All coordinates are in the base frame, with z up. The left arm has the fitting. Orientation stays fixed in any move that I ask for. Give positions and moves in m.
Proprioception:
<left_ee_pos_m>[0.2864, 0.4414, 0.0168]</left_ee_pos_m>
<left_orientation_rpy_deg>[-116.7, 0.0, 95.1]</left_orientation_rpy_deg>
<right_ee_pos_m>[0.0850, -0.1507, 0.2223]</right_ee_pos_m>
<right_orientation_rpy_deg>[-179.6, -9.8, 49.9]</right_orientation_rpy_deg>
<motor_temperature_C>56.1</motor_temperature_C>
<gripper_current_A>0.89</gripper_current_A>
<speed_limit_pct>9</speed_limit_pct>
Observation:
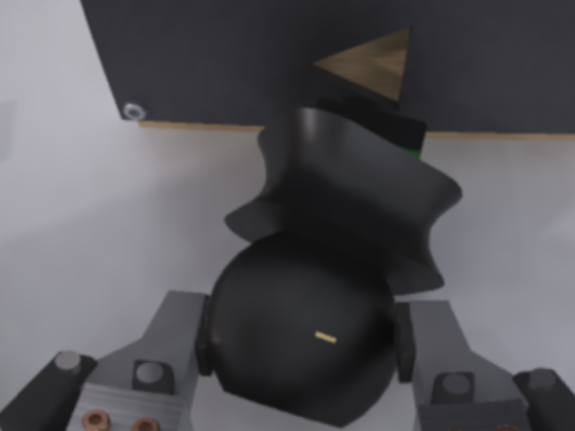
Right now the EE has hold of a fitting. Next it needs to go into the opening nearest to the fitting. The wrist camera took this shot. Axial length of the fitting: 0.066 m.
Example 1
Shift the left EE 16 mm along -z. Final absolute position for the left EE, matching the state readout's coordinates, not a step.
[0.2864, 0.4414, 0.0008]

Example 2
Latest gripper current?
0.89 A
